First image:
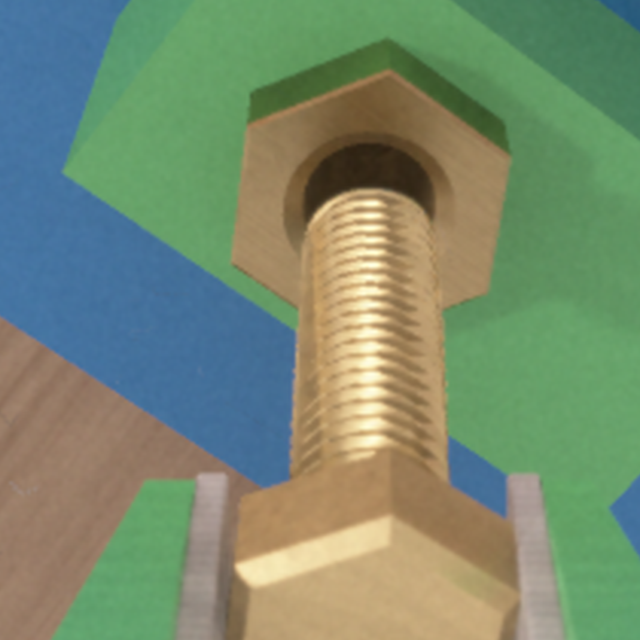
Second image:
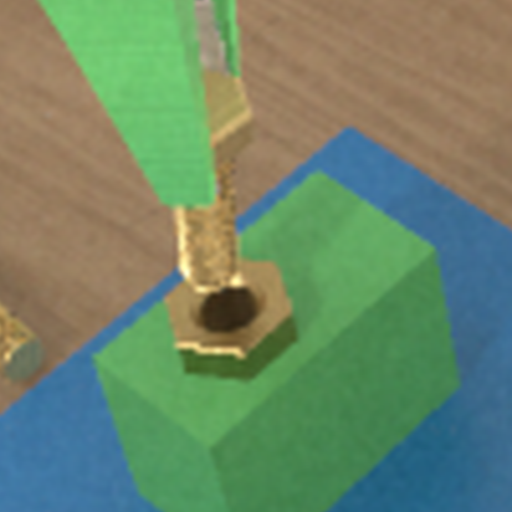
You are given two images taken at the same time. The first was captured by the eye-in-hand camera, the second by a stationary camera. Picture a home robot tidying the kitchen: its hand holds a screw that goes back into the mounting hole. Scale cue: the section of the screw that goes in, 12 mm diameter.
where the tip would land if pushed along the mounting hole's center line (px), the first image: [370, 195]
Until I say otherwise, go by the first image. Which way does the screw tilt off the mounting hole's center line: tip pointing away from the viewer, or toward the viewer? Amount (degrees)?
toward, 8 degrees
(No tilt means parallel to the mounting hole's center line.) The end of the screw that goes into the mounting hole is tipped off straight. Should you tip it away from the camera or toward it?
away
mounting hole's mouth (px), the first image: [369, 212]
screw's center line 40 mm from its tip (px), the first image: [369, 549]
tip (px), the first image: [371, 243]
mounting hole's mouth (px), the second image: [227, 303]
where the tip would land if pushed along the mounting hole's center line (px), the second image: [219, 302]
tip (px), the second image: [209, 269]
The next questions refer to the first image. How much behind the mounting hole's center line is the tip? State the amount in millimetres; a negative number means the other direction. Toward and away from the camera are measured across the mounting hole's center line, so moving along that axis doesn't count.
-2
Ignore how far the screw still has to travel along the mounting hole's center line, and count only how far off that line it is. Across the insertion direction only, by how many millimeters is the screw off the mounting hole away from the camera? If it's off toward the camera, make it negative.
-2 mm
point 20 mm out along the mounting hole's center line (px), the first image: [371, 308]
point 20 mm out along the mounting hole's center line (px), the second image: [210, 239]
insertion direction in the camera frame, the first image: [0.00, -0.37, 0.93]
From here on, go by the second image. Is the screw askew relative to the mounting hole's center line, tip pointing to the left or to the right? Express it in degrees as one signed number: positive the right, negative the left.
-7
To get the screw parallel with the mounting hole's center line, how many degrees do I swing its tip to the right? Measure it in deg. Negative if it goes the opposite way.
7
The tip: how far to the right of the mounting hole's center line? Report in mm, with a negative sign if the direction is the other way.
-2
